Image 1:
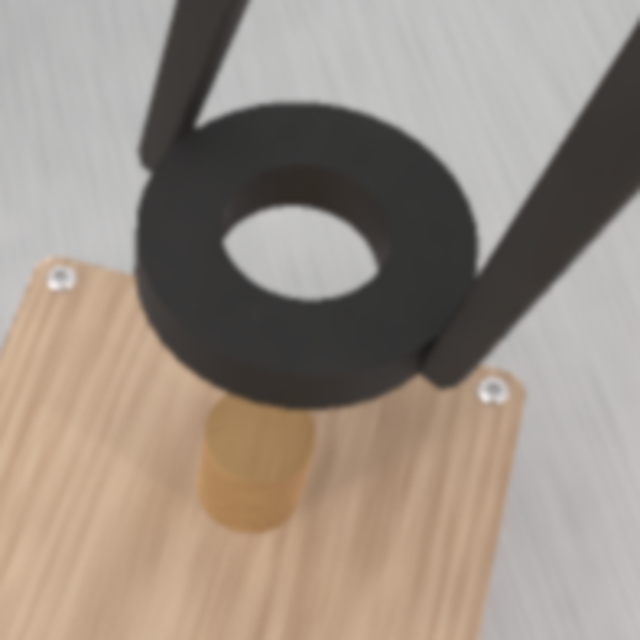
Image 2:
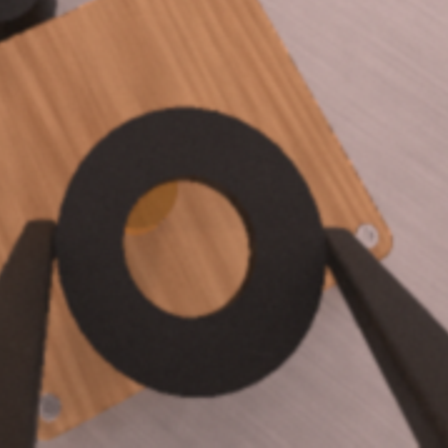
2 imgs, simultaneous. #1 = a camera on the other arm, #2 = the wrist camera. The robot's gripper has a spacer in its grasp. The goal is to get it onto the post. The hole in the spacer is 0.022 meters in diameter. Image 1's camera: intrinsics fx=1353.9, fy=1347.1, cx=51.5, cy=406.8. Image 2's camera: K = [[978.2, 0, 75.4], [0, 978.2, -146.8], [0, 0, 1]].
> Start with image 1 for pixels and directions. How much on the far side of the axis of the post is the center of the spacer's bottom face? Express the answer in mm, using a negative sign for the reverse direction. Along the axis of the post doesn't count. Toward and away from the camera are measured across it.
14.6
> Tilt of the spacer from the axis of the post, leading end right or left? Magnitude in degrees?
0 deg
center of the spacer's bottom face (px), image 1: [296, 270]
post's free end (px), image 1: [260, 433]
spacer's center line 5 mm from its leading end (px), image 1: [301, 249]
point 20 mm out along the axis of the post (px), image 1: [276, 362]
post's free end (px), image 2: [137, 184]
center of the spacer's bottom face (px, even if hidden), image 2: [185, 247]
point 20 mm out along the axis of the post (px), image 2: [142, 172]
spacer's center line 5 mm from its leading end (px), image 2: [188, 245]
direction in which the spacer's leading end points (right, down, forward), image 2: [0.01, 0.42, 0.91]
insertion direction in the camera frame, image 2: [0.01, 0.42, 0.91]
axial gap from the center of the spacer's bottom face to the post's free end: 21.2 mm
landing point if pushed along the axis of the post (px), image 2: [175, 253]
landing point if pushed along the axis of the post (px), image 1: [278, 351]
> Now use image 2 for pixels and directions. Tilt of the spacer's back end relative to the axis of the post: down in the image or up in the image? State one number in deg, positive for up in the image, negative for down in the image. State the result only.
0
